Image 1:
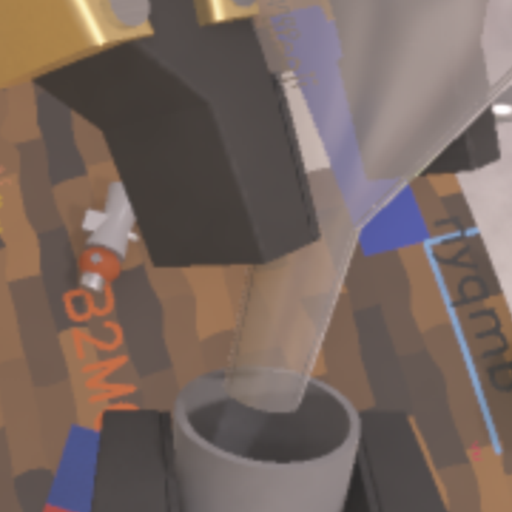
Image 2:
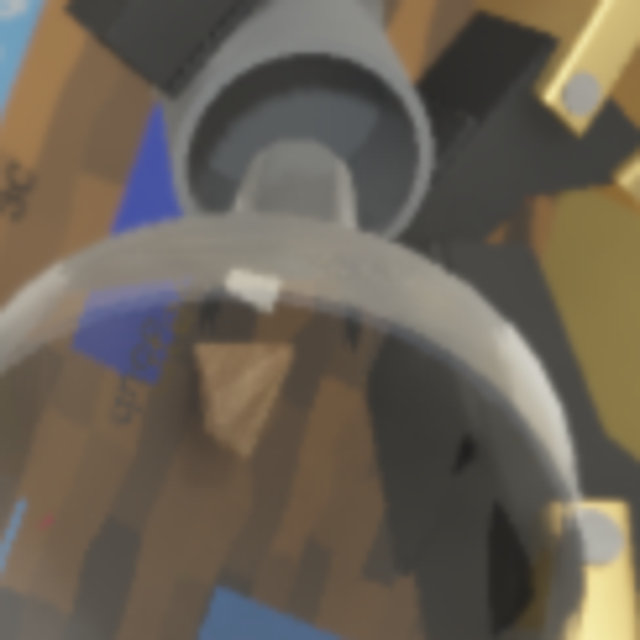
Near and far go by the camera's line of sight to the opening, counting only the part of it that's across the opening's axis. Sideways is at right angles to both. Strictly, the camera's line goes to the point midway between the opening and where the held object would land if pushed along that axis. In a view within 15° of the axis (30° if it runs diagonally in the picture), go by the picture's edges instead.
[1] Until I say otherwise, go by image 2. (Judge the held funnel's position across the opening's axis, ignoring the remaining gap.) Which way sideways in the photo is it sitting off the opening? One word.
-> left
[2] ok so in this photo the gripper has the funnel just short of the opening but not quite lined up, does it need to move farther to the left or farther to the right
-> farther to the right
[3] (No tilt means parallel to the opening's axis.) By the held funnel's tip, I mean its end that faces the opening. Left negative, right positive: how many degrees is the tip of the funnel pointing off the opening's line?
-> 10°
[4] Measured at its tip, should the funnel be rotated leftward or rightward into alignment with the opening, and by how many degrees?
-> Leftward, 10°
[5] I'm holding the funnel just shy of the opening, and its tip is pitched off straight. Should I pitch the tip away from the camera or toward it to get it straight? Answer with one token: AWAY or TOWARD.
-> TOWARD
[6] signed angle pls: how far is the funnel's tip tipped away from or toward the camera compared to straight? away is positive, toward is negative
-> +6°
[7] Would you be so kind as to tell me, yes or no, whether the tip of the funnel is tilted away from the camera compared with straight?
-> Yes
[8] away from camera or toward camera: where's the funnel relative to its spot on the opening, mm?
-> away from camera, 1.6 mm
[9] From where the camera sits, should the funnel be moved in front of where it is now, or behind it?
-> in front
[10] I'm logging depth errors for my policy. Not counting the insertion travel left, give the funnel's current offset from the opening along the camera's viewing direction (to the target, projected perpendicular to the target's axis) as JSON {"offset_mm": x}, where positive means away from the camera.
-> {"offset_mm": 1.6}
